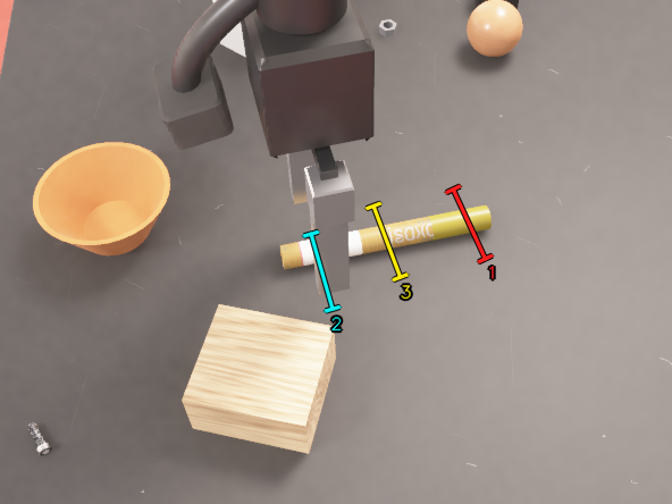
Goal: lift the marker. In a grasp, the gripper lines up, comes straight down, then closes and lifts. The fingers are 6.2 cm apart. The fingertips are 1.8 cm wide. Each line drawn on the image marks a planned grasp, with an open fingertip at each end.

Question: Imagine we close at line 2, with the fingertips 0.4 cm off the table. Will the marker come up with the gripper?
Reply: Yes
